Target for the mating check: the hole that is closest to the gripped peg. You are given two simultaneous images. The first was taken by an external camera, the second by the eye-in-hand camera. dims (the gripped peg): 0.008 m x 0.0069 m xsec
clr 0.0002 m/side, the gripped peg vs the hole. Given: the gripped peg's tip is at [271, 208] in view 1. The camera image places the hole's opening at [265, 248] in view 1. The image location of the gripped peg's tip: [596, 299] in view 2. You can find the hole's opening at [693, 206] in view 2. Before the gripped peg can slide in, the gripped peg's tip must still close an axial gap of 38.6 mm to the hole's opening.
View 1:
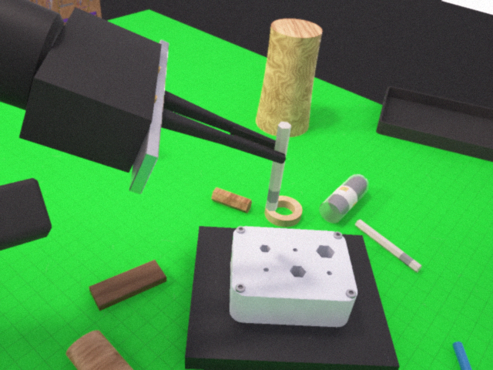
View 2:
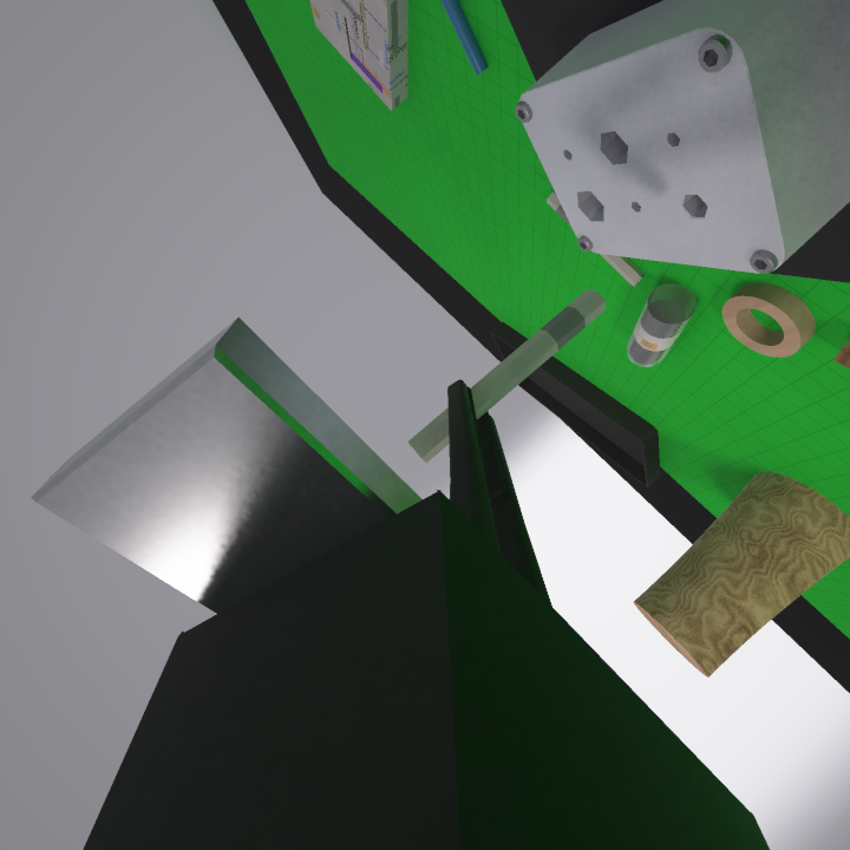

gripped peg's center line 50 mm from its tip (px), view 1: [280, 149]
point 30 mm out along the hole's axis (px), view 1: [269, 218]
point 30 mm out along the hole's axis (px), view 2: [617, 276]
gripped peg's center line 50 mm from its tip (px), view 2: [464, 412]
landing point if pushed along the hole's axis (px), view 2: [694, 209]
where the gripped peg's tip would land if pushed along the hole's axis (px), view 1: [265, 247]
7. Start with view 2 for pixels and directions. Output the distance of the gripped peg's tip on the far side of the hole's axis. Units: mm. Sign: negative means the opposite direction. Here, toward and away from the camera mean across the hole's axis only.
0.6
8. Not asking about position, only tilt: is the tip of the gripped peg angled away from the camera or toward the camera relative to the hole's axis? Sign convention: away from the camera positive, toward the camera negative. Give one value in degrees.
1.4
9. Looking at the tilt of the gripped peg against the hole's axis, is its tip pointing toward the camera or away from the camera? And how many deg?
away, 1.4°
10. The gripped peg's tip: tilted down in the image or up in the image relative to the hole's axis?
down
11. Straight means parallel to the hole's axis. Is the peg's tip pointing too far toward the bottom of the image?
Yes
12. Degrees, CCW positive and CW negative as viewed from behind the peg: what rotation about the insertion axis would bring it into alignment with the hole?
-5.1°
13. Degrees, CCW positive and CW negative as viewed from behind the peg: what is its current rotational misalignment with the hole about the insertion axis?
5.1°
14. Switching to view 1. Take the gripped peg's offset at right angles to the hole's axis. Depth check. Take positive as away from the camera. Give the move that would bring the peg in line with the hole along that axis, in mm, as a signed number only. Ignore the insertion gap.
-1.0
